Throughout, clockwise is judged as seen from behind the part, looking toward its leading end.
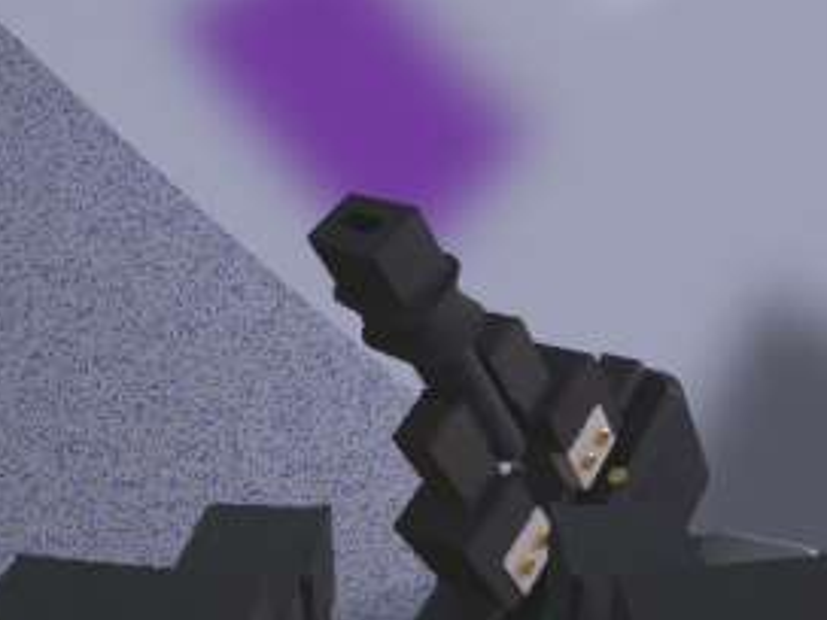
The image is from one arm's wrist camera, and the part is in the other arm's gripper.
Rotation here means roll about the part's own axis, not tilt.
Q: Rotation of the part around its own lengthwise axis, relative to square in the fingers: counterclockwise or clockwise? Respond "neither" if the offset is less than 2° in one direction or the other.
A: counterclockwise
